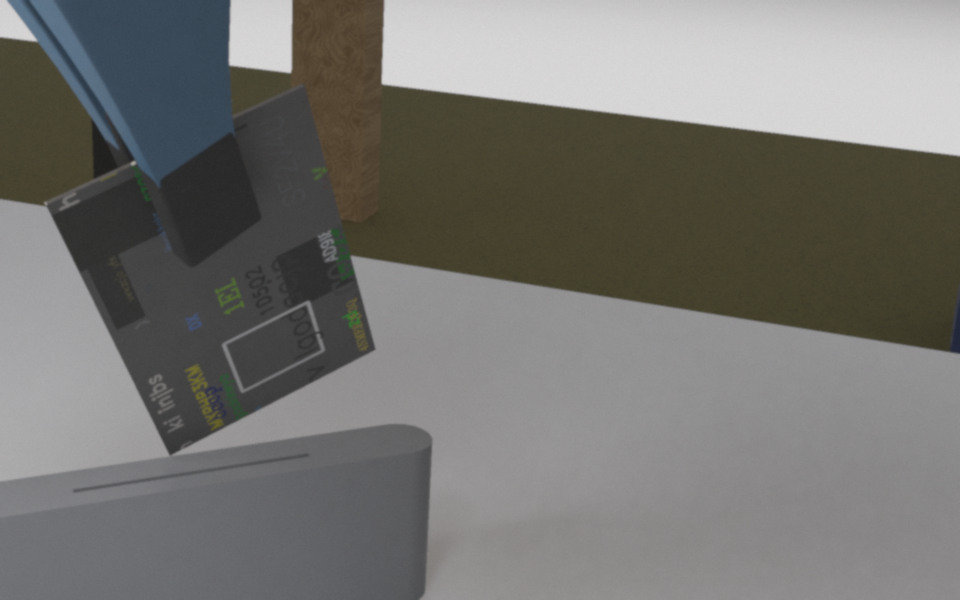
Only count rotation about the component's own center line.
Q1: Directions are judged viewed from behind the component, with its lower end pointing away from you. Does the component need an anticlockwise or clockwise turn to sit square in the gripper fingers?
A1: anticlockwise
